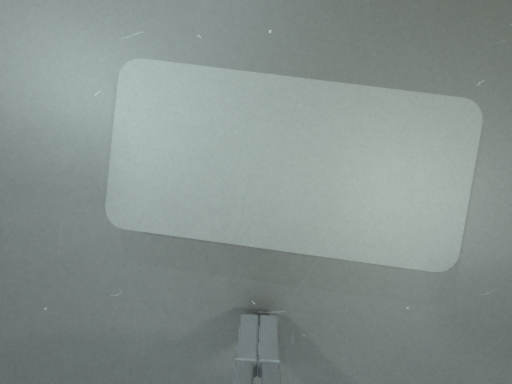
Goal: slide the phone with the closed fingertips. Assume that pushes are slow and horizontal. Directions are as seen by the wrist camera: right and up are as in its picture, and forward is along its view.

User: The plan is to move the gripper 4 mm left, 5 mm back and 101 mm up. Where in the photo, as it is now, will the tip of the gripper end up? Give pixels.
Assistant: [250, 106]

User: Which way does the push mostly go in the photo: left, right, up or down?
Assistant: up

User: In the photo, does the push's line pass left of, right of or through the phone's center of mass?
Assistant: Left of it

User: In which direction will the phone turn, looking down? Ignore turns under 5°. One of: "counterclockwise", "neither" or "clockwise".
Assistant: clockwise
